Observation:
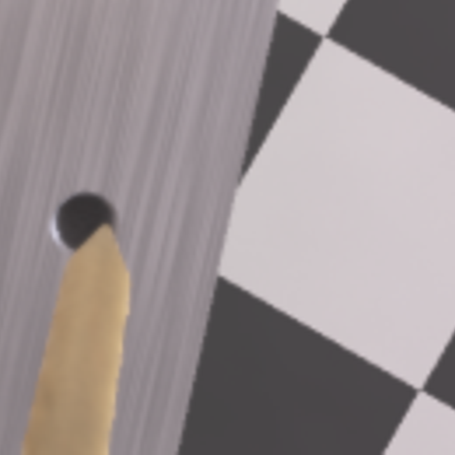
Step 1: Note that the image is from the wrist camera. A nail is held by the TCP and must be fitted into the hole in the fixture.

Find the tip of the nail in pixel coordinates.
(106, 229)
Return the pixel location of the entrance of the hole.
(85, 225)
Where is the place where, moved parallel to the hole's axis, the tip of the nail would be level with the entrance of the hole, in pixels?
(93, 152)
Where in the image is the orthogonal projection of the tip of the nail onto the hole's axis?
(96, 312)
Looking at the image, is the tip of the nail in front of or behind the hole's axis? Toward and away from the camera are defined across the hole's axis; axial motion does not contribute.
in front
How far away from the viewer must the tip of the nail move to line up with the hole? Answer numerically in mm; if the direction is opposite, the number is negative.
6.5
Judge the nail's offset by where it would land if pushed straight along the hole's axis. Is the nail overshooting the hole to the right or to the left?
right
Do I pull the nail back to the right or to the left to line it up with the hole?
left
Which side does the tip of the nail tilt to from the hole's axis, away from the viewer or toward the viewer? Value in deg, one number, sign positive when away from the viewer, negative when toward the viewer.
0
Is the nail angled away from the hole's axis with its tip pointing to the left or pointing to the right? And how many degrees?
right, 10°
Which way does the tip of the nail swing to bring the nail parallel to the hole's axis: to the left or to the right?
left
